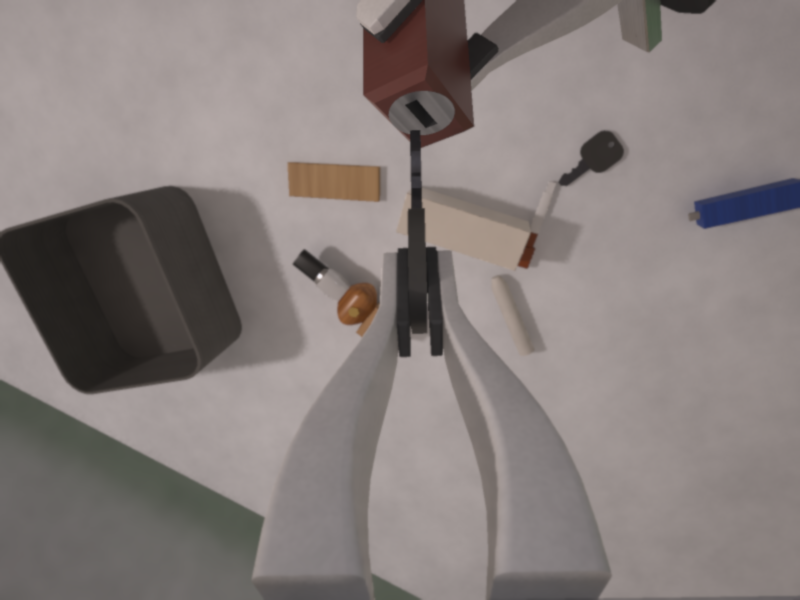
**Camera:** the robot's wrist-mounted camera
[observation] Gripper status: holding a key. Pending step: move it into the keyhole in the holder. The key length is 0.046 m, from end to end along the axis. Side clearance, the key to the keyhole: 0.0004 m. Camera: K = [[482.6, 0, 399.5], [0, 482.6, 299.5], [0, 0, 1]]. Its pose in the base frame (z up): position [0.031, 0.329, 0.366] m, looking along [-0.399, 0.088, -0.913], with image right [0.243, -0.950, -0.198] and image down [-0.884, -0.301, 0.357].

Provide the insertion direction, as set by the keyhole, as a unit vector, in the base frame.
[0.72, 0.33, -0.61]
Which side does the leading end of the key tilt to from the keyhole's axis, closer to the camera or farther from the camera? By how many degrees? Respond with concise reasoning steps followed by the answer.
If it were straight, the key would be seen about 53° from end-on
It's seen about 56° from end-on
Its back end leans 56 - 53 = 3° farther from the camera, so its leading end points closer to the camera
Answer: Closer, 3°
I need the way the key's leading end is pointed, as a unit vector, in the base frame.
[0.75, 0.32, -0.57]
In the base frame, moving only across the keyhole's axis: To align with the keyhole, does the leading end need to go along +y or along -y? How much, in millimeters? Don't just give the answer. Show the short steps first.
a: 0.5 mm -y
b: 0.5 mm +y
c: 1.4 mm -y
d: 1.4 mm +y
Move right ≈ 1.6 mm, along [0.30, -0.94, -0.16]
Move farther from the camera ≈ -2.4 mm, along [-0.63, -0.06, -0.77]
y: 1.6 × -0.94 + -2.4 × -0.06 = -1.4 mm
Answer: c
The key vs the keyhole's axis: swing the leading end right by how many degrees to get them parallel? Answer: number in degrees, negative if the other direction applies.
-1
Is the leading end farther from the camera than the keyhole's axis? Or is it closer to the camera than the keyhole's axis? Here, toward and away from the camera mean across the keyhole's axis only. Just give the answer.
Farther
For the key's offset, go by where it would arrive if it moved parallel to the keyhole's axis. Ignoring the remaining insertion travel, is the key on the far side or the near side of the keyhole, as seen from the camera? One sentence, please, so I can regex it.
It is on the far side.
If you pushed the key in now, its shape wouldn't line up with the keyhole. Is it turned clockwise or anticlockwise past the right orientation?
It's turned clockwise past it.
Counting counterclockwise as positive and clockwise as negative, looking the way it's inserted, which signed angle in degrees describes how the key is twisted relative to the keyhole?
-29°
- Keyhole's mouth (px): [421, 114]
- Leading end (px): [415, 133]
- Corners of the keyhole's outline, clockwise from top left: [404, 104], [416, 99], [437, 123], [425, 128]
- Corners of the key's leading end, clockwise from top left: [410, 130], [420, 129], [420, 136], [410, 137]
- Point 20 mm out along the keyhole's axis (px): [424, 192]
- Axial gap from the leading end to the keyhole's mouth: 3.3 mm
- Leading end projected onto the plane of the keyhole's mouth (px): [414, 121]
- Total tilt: 3°
